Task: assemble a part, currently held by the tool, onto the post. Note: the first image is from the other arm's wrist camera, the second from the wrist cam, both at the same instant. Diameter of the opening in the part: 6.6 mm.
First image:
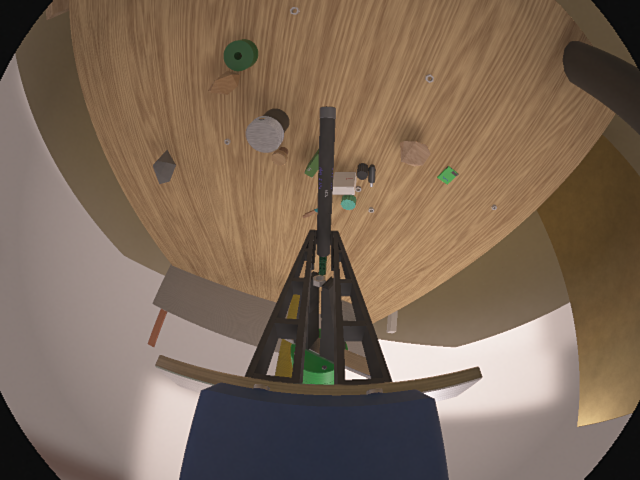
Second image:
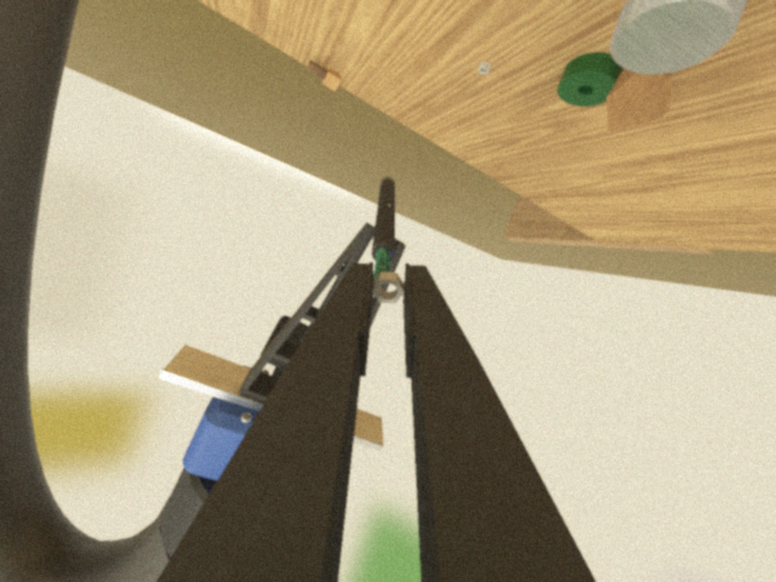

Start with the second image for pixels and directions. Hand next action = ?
Tilt the part's rear end 3 degrees right, pivoting on its leading end. Shift the part 2.7 mm left and 0.5 mm to the far side. Then slide it straight on.
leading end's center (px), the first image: [319, 278]
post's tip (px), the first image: [322, 273]
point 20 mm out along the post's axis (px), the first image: [321, 293]
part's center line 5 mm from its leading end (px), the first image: [319, 283]
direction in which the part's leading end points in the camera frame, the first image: [-0.02, -0.92, -0.38]
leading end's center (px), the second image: [388, 283]
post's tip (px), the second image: [381, 276]
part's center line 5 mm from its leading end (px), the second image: [387, 291]
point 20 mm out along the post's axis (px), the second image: [379, 310]
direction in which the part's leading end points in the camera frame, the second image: [0.07, -0.55, 0.83]
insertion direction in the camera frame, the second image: [0.02, -0.56, 0.83]
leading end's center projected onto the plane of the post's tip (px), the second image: [389, 275]
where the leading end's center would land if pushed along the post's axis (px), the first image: [319, 272]
